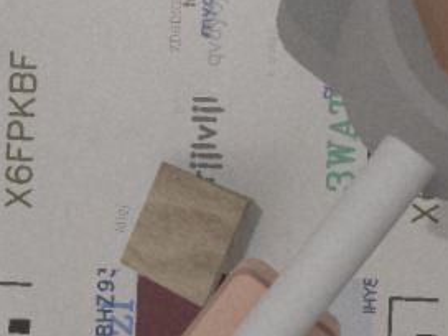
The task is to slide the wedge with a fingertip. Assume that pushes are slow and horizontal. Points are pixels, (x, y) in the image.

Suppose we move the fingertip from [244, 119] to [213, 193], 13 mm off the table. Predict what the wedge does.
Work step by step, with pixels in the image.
In the image, it goes mostly down.
The center of mass is at [196, 237].
The push's line passes through the center of mass.
Pushing down, through the center of mass, slides it with almost no turn.
Answer: It slides along with almost no turn.
